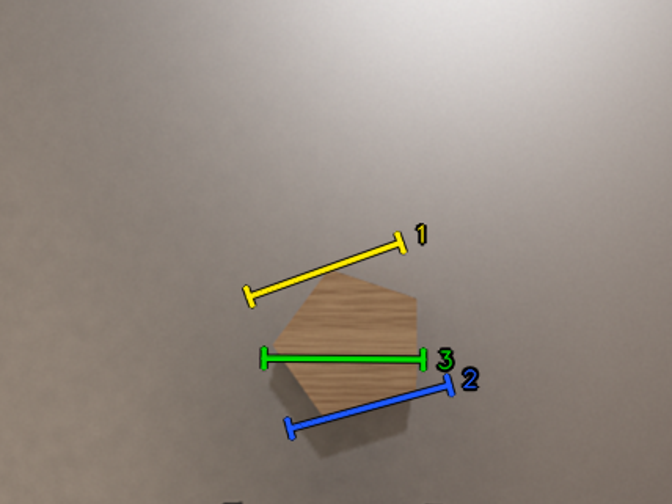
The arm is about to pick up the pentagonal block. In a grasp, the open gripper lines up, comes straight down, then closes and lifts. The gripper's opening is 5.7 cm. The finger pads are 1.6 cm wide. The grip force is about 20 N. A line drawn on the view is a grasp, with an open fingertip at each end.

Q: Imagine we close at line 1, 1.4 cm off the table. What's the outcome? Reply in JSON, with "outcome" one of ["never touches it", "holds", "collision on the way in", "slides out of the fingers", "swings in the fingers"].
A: {"outcome": "slides out of the fingers"}
